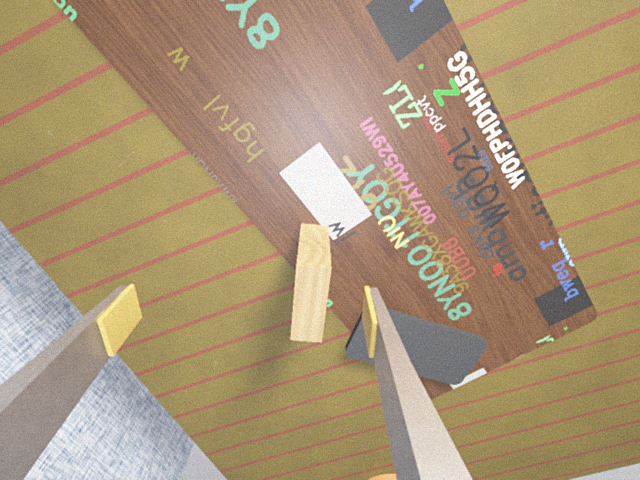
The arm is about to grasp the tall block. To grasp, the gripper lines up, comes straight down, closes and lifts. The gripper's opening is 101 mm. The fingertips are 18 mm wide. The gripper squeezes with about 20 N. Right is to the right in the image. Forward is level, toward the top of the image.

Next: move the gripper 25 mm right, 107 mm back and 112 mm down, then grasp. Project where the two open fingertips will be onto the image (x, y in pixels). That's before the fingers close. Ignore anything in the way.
(254, 328) and (369, 328)

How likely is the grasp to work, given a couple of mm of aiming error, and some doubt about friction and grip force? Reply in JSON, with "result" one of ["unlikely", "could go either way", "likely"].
{"result": "unlikely"}
